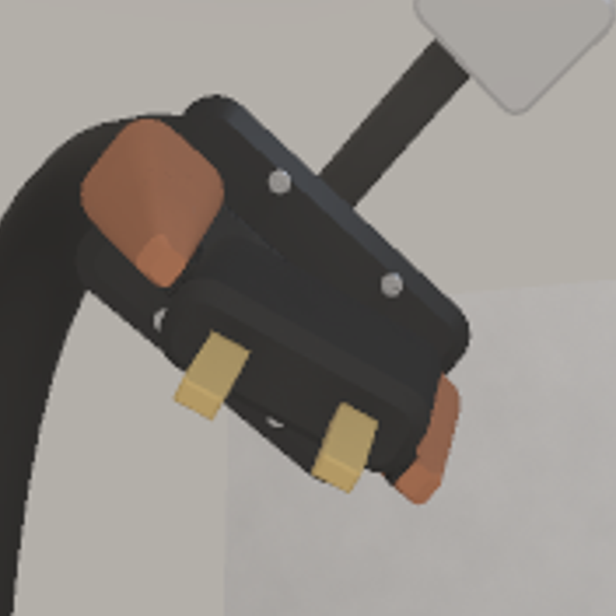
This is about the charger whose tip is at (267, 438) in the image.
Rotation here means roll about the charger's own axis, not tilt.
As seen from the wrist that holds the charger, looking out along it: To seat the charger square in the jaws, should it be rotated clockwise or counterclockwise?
counterclockwise
